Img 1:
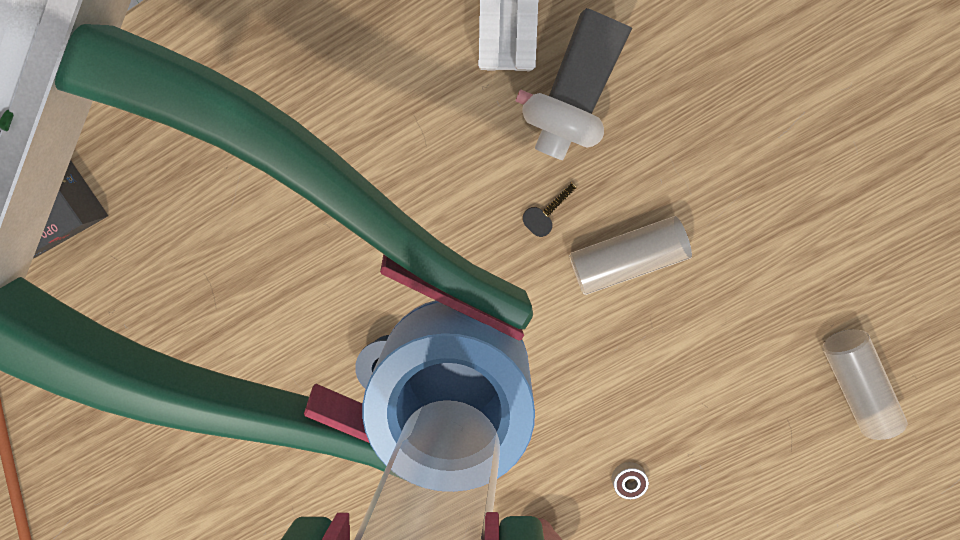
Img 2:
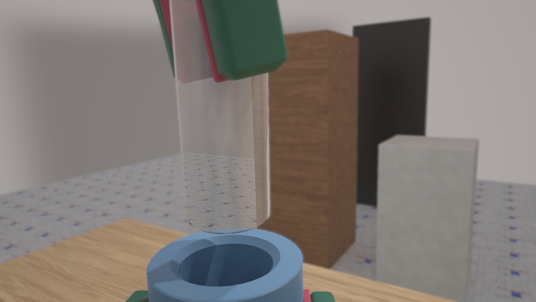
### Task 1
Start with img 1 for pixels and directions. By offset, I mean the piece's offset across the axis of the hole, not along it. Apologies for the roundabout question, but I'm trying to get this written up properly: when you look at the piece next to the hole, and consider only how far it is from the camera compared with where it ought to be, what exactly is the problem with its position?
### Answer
It's too far from the camera
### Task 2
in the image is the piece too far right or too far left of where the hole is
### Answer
too far right
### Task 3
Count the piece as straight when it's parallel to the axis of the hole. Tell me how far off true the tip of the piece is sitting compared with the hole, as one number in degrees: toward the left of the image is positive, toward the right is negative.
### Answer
-4.1°
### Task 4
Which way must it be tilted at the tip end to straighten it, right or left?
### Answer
left
